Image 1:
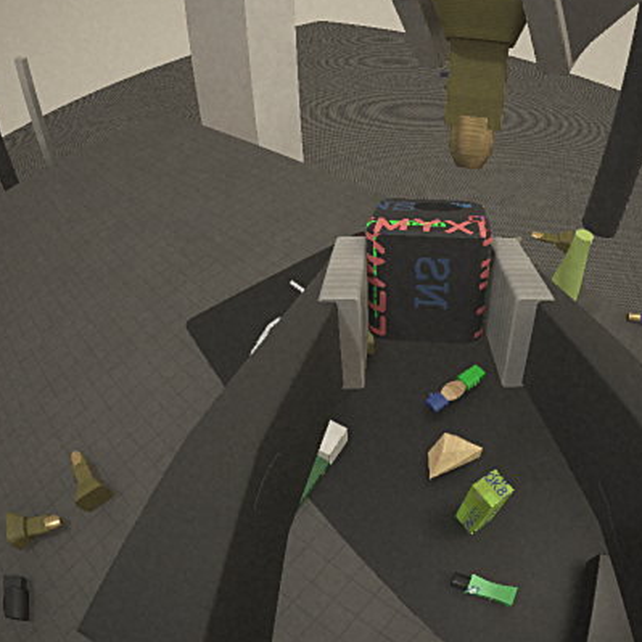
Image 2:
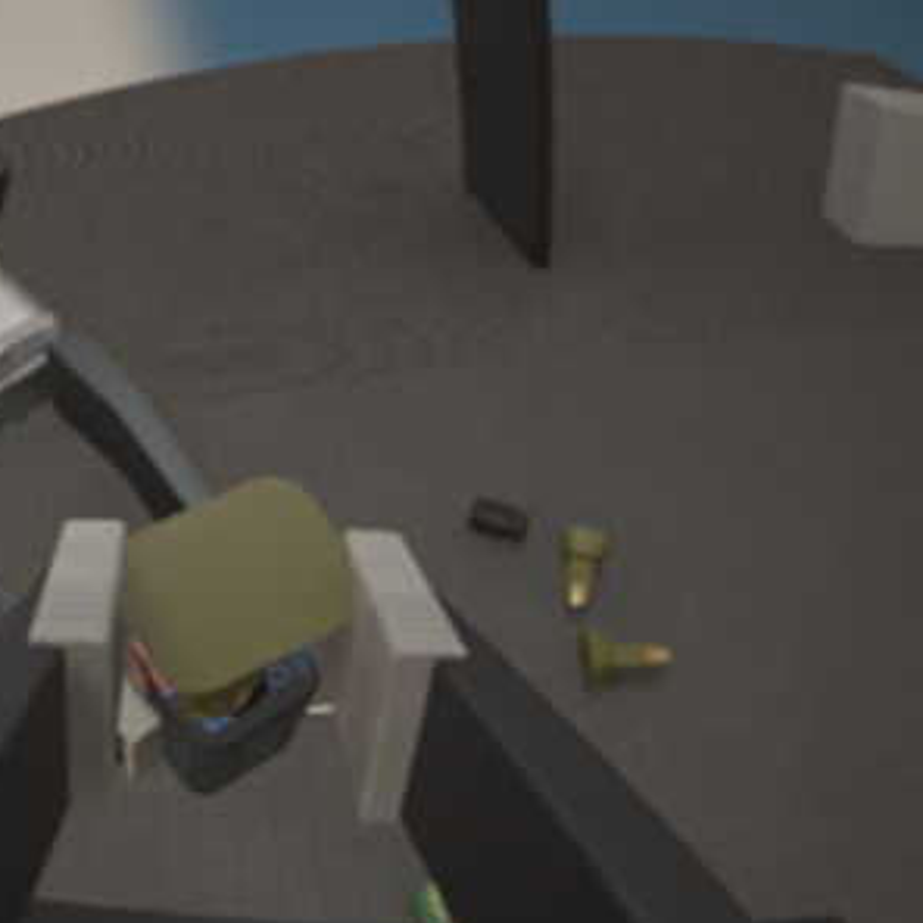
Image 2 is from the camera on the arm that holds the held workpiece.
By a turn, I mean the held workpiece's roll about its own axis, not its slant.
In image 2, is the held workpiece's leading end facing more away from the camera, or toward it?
away
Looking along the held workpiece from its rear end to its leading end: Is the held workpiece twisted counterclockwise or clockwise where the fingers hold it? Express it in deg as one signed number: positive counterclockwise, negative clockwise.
+30
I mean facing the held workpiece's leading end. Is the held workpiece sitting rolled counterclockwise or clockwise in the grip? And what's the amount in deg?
30° clockwise
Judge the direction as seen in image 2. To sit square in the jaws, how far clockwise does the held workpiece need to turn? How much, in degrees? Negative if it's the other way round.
+30
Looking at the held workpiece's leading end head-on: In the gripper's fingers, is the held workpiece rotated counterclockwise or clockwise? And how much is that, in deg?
30° clockwise
